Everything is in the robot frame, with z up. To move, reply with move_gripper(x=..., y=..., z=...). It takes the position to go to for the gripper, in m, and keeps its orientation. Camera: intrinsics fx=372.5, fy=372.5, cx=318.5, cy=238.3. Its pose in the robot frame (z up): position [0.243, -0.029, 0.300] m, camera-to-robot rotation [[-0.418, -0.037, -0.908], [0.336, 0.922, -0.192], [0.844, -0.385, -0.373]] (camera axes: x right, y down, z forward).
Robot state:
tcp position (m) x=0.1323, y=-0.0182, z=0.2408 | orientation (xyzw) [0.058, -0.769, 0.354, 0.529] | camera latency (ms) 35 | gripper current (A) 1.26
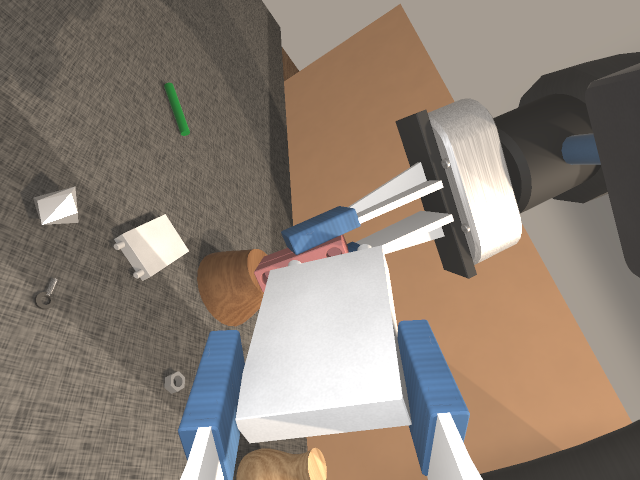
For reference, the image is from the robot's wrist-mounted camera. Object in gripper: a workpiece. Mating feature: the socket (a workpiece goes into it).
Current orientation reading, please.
[0.058, -0.769, 0.354, 0.529]

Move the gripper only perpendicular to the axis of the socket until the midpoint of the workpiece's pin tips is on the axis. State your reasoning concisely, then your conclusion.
Now at x=0.1323, y=-0.0182, z=0.2408
Move by x=0.0033, y=0.0003, z=-0.0137
x: 0.1323 + 0.0033 = 0.1356
y: -0.0182 + 0.0003 = -0.0179
z: 0.2408 - 0.0137 = 0.2271
Final answer: move_gripper(x=0.1356, y=-0.0179, z=0.2271)
